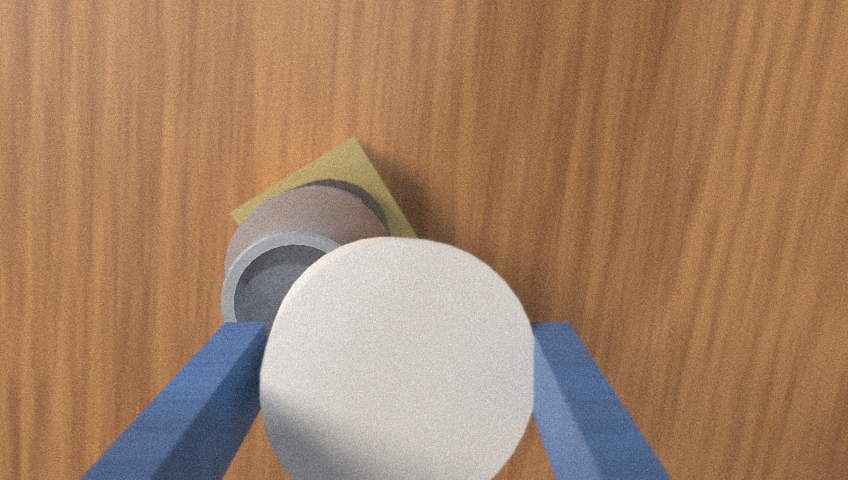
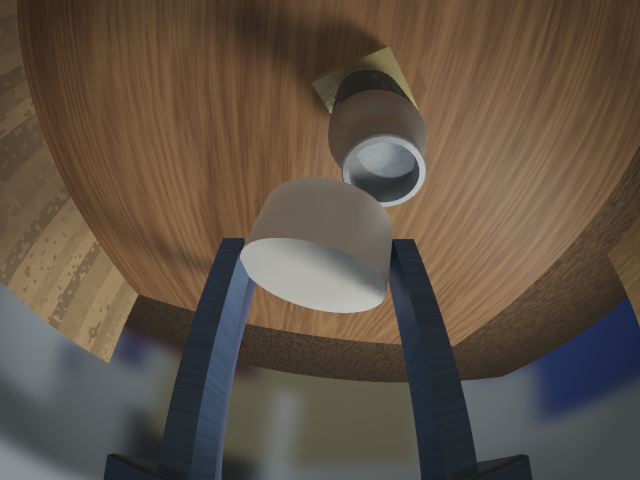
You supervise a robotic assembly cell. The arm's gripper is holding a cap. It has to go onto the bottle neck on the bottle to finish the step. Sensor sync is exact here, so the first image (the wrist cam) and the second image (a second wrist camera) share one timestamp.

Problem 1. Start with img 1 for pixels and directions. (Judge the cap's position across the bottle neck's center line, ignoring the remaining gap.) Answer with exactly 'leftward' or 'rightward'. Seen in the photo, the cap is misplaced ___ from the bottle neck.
rightward
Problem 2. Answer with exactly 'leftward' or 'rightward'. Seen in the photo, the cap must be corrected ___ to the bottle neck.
leftward
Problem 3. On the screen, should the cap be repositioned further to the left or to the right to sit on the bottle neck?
It should be repositioned further to the left.
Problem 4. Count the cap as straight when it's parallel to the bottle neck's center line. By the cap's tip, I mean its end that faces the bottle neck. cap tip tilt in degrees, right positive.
-6
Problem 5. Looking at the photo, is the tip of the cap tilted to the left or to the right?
To the left.
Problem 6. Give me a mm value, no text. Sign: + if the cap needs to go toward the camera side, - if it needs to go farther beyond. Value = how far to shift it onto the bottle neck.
-6.1
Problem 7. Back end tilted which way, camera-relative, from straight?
Toward the camera.
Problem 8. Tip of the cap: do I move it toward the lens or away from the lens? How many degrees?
Toward the lens, 9°
